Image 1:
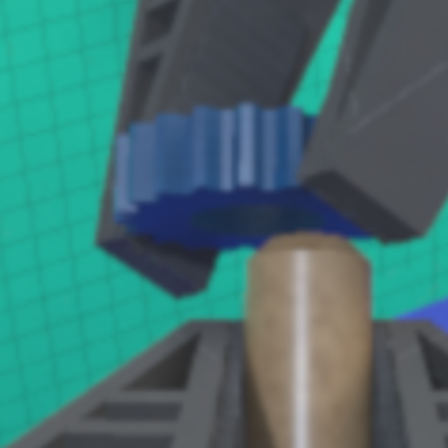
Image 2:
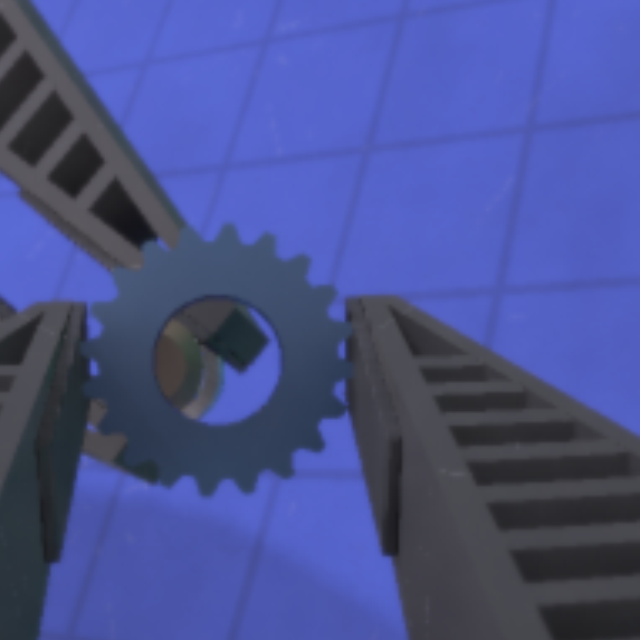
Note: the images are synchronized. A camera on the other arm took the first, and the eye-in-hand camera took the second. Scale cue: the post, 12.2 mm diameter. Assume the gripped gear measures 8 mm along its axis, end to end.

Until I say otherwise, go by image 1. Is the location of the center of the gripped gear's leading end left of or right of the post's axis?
Left
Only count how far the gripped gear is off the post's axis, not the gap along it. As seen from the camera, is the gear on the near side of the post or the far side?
far
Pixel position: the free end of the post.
(309, 243)
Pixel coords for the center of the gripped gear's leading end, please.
(257, 221)
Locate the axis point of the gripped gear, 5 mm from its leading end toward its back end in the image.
(257, 173)
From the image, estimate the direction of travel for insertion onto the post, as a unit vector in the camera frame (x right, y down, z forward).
[0.00, 0.96, -0.28]
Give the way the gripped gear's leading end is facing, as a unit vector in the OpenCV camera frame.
[0.00, 0.96, -0.28]
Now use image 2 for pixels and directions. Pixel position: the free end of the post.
(149, 366)
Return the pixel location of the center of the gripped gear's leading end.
(217, 361)
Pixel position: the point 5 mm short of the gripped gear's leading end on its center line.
(217, 360)
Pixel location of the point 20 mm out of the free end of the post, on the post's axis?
(140, 363)
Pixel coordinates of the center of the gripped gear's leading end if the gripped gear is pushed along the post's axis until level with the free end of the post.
(217, 362)
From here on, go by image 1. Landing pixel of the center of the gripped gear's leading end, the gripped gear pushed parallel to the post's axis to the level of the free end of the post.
(256, 256)
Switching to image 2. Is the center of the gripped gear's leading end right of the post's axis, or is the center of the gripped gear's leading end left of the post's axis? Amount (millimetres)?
Right, 7.7 mm
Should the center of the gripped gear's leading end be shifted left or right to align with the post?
Left
